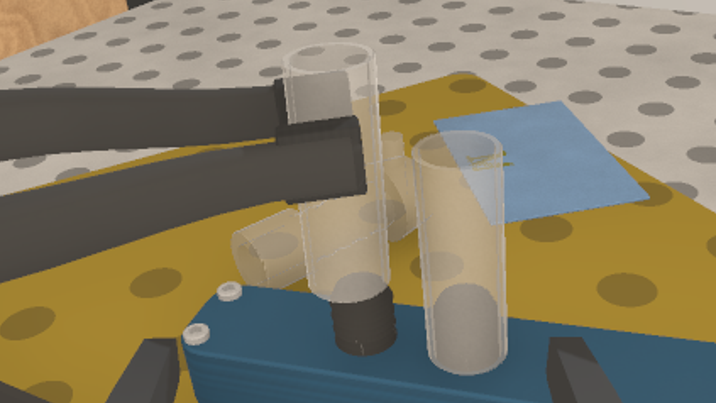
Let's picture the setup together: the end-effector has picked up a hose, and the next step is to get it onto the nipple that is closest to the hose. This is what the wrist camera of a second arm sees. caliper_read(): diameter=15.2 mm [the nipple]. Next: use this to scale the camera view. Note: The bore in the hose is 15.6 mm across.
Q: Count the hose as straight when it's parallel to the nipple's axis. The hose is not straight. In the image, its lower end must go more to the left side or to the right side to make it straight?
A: right
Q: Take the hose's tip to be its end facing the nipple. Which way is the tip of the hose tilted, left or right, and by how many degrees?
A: Left, 1.9 degrees
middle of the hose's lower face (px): [349, 280]
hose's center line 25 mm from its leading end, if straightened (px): [336, 180]
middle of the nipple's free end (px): [359, 286]
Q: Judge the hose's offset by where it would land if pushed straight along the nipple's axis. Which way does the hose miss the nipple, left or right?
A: left
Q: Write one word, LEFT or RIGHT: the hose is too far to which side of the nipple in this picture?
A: LEFT
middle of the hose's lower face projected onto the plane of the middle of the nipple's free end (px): [352, 304]
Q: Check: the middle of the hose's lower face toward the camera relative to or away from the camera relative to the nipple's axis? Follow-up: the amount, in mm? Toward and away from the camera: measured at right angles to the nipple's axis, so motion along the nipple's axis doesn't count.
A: toward, 6.8 mm
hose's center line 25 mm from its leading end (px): [339, 179]
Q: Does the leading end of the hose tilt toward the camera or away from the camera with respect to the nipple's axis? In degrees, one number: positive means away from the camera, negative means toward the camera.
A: -1.0
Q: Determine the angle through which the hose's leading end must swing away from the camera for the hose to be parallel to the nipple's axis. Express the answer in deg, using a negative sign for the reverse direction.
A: +1.0
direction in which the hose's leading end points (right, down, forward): [0.07, 0.88, 0.48]
